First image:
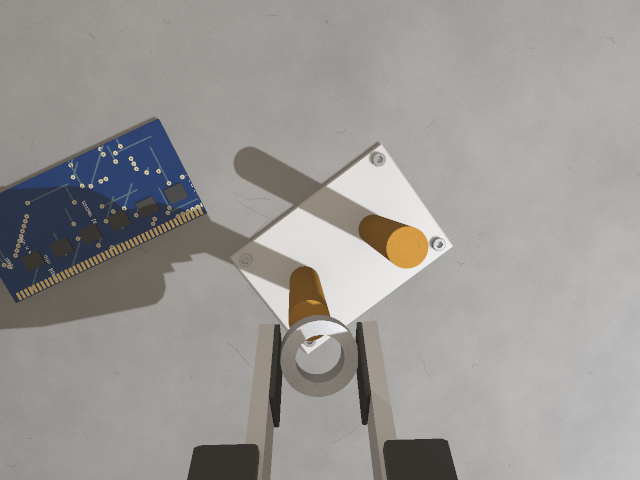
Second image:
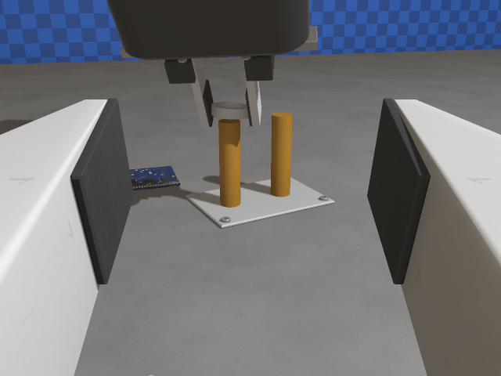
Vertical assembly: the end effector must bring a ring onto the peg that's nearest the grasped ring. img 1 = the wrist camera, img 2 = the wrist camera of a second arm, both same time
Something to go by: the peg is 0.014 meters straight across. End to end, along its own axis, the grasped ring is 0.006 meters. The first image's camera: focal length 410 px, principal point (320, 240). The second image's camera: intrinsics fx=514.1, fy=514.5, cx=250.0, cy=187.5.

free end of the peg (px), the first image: (309, 320)
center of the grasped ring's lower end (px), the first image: (317, 351)
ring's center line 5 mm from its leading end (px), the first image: (319, 357)
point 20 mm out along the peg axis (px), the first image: (312, 343)
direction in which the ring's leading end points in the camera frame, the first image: [-0.12, -0.10, 0.99]
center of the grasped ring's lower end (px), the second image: (230, 115)
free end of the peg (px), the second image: (229, 120)
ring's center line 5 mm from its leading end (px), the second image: (230, 107)
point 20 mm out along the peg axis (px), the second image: (228, 89)
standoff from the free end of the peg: 5.4 mm
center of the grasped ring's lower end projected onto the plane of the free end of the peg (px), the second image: (230, 124)
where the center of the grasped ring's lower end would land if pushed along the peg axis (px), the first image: (316, 344)
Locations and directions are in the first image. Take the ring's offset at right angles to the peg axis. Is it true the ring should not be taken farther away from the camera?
Yes
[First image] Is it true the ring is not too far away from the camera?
No
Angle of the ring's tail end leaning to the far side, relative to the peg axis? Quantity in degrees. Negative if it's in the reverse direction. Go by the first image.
-1
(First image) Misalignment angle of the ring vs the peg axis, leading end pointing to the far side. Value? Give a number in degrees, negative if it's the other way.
1
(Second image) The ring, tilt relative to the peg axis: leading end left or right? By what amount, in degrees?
4° left
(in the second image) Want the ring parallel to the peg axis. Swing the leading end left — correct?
no
